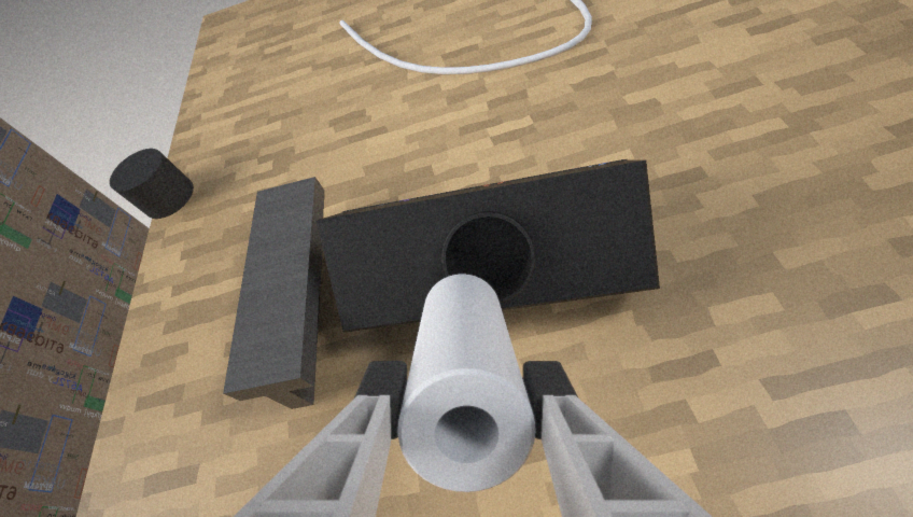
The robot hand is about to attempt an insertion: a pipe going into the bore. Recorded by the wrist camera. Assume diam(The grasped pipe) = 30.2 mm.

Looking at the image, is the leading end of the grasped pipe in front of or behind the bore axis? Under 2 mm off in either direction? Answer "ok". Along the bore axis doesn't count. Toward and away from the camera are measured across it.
behind
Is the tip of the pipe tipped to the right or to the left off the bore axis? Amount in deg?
6.8° left
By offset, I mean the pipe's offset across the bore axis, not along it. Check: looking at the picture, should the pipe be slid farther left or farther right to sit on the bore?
Farther right
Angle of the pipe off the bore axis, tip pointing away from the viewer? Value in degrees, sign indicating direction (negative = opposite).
+2.0
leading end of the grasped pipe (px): (462,310)
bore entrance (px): (488,259)
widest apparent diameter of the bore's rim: 86 px
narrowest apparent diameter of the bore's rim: 83 px
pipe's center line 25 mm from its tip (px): (462,334)
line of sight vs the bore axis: 12.6°
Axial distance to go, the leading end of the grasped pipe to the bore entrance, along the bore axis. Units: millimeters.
Hard to tell when looking along the axis: about 0 to 17 mm. A look from the side would help.
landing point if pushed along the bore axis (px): (464,303)
